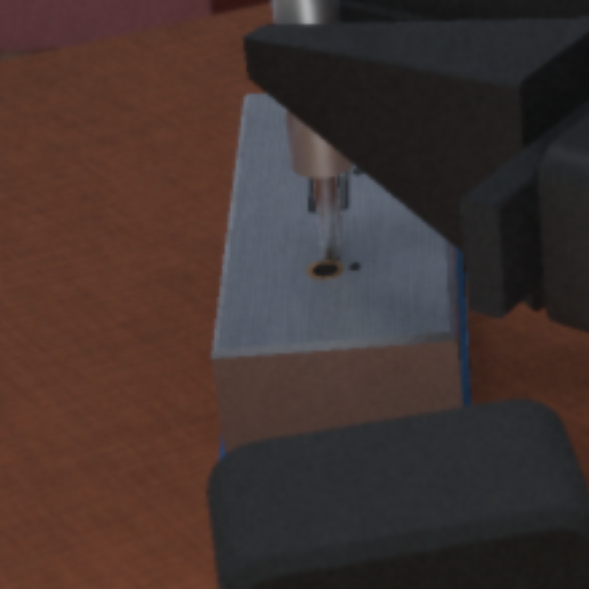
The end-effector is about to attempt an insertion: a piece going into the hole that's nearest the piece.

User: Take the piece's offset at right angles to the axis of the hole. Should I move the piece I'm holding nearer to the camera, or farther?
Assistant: I should move it nearer.
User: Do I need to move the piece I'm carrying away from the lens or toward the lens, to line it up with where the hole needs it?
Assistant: I need to move it toward the lens.
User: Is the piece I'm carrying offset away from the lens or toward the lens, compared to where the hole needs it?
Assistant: It's offset away from the lens.
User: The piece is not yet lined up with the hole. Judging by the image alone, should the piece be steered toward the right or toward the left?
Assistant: Toward the left
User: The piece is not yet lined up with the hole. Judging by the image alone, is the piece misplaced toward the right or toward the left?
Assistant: Toward the right
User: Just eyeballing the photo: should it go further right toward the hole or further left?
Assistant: It should go further left.
